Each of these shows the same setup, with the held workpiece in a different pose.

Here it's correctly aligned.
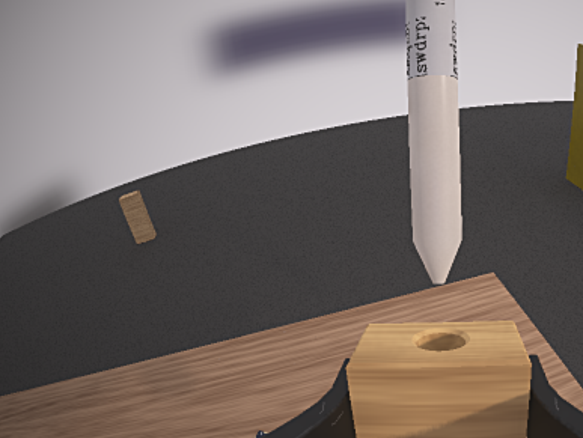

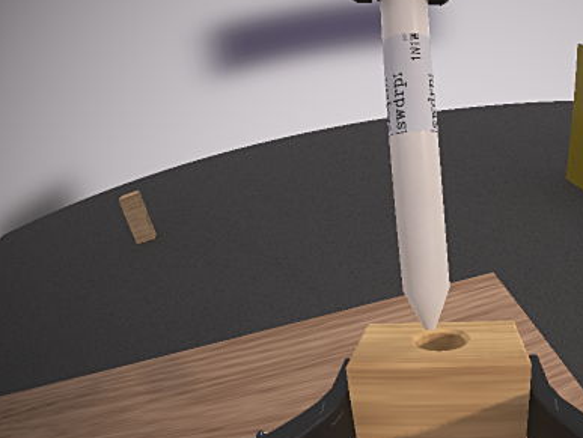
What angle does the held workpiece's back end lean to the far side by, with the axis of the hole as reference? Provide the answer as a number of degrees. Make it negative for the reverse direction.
2
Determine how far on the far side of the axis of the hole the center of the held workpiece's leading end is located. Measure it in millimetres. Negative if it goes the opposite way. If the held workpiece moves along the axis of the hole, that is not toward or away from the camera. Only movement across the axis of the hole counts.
2
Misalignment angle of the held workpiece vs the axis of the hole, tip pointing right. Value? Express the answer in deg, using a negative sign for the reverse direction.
3

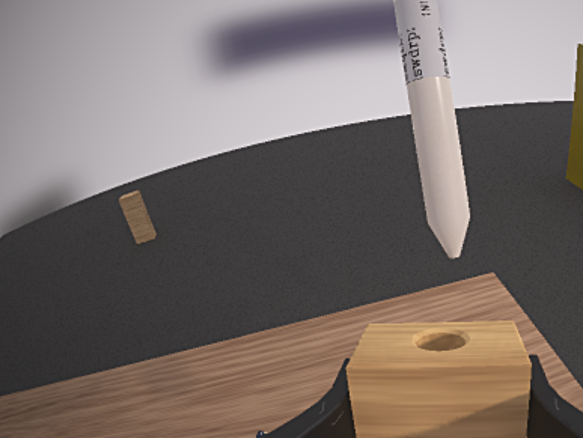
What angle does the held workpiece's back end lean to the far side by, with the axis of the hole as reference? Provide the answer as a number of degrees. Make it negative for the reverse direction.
-1
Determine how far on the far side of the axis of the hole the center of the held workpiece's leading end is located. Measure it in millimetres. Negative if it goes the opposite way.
16
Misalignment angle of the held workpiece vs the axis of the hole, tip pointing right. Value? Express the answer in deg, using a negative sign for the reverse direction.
7

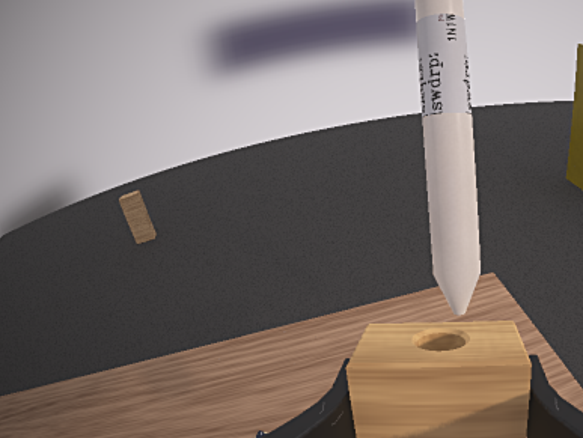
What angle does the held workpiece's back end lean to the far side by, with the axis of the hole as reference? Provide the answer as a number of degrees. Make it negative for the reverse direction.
1
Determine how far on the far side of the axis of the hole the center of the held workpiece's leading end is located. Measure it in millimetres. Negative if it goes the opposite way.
1
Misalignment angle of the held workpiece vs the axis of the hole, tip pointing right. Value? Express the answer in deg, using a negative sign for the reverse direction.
2

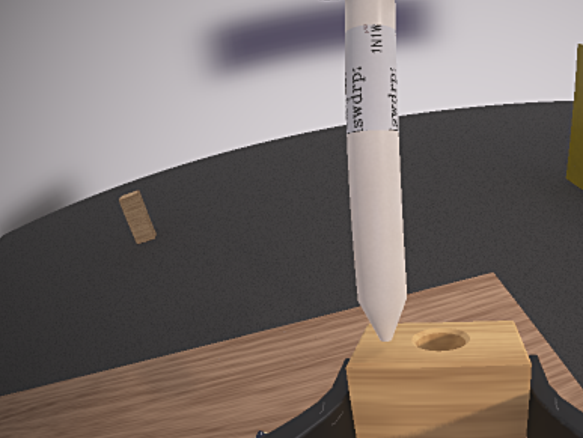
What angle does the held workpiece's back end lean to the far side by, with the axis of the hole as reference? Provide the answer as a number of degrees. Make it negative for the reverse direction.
2
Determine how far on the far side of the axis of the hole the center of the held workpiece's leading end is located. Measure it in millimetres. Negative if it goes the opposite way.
-5
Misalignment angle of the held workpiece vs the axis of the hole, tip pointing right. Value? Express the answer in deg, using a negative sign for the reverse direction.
0

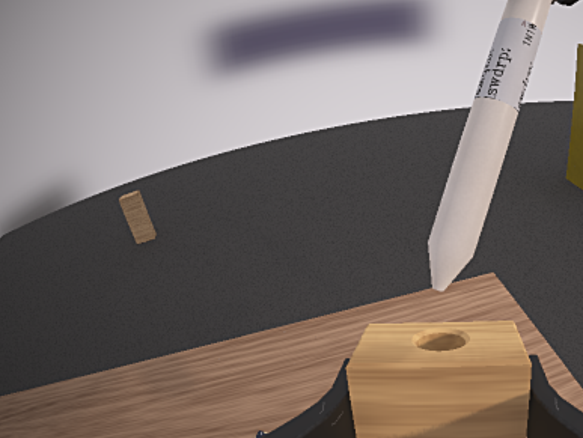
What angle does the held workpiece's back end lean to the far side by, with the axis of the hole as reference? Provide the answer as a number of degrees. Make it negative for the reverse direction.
7
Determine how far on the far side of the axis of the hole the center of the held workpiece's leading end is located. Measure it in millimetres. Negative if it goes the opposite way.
2
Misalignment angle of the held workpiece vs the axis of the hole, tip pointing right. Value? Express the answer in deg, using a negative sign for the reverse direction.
-19

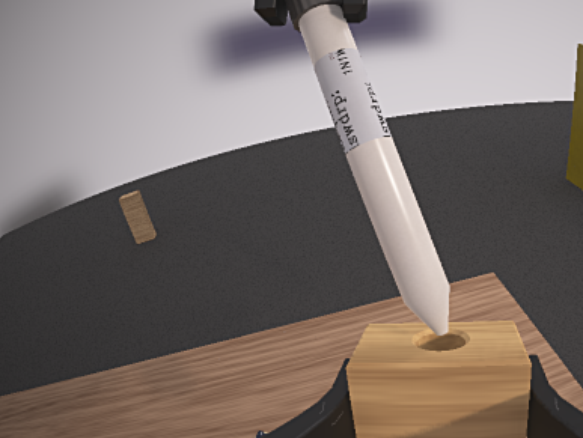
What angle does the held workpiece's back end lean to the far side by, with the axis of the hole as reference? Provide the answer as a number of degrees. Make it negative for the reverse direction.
5
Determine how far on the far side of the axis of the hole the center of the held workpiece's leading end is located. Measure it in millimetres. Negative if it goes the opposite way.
-3
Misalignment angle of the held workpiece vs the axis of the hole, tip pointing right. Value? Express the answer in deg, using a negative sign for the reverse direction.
19

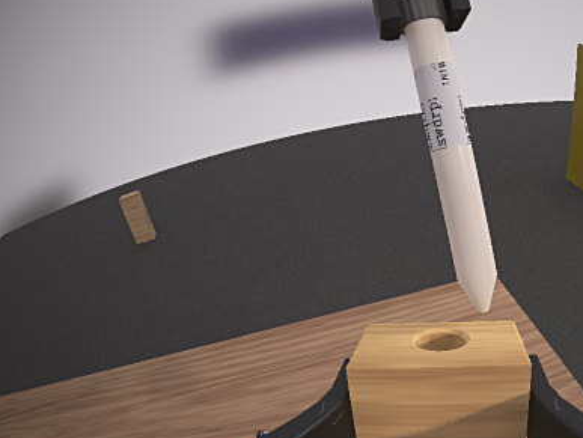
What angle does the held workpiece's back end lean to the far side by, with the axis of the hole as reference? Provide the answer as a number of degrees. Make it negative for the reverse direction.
2
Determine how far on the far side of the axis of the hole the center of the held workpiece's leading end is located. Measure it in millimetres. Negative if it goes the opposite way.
21
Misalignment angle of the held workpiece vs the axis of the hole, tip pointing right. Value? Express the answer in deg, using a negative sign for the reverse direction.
10
